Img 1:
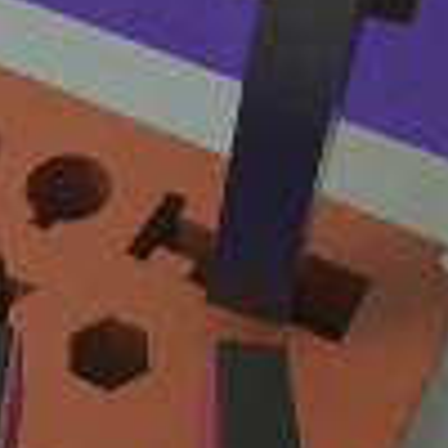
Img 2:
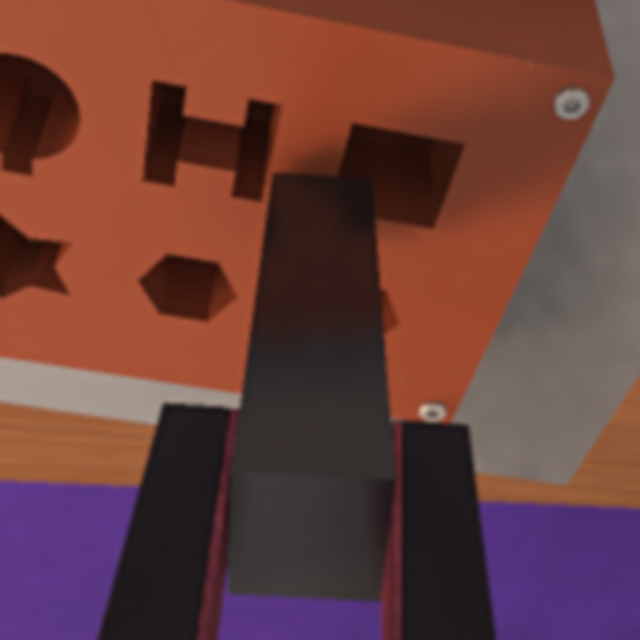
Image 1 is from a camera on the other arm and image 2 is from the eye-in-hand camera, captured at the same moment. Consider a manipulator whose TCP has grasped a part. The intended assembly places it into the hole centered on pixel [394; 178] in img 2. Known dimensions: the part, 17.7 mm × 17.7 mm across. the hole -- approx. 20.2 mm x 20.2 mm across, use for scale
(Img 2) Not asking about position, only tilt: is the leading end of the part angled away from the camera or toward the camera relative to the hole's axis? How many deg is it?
away, 18°
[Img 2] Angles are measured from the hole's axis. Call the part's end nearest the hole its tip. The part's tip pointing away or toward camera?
away
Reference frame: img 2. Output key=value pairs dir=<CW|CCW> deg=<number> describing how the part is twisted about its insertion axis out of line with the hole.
dir=CCW deg=8
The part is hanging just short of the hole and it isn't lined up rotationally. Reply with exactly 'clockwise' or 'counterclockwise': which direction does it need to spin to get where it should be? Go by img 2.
clockwise
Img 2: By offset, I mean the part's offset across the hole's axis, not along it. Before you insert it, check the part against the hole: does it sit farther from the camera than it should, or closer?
Farther
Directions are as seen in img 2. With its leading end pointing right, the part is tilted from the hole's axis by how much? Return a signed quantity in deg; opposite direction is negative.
-1
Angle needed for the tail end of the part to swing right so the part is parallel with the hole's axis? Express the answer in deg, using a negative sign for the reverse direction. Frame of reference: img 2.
-1
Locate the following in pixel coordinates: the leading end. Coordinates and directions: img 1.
[252, 292]
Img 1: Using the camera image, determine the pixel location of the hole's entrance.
[315, 294]
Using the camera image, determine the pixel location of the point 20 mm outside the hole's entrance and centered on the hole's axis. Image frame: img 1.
[326, 240]
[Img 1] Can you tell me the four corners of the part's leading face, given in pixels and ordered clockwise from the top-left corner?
[226, 259], [300, 282], [280, 326], [203, 302]
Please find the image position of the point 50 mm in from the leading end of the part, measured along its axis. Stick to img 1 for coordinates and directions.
[294, 94]
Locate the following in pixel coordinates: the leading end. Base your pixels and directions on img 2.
[319, 221]
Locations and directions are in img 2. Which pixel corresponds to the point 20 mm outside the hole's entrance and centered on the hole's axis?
[395, 255]
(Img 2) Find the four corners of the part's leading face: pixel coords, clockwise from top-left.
[272, 171], [372, 178], [364, 268], [268, 262]
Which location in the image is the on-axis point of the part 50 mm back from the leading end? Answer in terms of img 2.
[314, 367]
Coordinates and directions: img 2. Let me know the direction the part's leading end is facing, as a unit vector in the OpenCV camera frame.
[0.00, -0.51, 0.86]
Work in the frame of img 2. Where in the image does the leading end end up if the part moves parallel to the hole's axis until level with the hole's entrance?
[320, 205]
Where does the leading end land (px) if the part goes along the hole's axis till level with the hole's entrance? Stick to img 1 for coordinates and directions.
[251, 302]
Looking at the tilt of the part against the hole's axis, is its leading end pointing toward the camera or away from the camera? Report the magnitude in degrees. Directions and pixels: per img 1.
toward, 17°
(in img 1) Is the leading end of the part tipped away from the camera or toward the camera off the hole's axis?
toward
